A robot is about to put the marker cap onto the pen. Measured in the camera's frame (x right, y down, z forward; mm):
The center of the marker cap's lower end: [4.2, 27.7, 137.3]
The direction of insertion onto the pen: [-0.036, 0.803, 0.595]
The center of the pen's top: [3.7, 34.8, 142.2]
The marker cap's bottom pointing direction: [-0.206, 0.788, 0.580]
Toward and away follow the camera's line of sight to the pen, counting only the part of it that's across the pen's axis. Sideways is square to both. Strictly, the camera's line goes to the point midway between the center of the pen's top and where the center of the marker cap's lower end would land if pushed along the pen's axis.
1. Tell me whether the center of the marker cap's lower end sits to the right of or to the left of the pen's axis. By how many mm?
right, 0.2 mm
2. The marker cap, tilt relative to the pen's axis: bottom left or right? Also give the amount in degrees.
left, 10°
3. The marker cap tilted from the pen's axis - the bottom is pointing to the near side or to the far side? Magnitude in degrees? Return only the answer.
near side, 1°
